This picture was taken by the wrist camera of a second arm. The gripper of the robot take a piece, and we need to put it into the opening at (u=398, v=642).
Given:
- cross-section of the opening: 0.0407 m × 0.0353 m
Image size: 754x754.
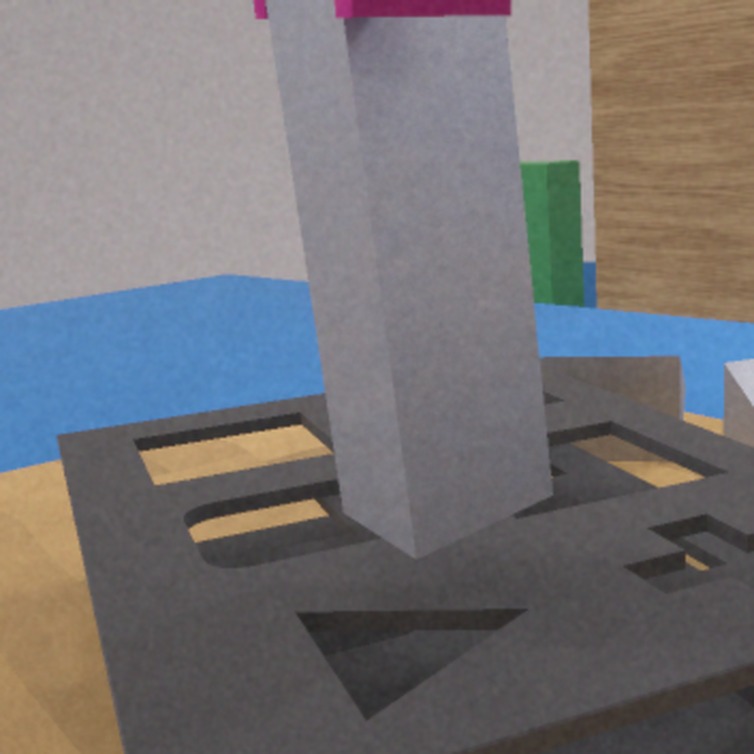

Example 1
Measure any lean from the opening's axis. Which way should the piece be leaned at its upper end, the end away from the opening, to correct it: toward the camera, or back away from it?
Toward the camera
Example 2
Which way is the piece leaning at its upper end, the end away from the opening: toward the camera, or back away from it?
Back away from it
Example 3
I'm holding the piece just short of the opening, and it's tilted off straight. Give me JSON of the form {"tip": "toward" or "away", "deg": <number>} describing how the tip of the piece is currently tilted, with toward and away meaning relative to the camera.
{"tip": "toward", "deg": 6}
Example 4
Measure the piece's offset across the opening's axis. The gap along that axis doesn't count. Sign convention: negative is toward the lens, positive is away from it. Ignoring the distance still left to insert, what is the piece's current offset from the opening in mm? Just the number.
23.8
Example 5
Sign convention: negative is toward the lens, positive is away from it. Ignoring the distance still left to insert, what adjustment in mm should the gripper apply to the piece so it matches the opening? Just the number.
-23.8
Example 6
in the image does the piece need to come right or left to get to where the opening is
left
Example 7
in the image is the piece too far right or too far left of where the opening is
too far right
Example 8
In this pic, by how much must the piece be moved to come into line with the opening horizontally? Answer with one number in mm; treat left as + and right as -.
+8.7 mm
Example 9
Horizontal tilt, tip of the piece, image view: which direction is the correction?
Left
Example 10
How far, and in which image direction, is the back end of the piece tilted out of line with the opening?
2° to the left
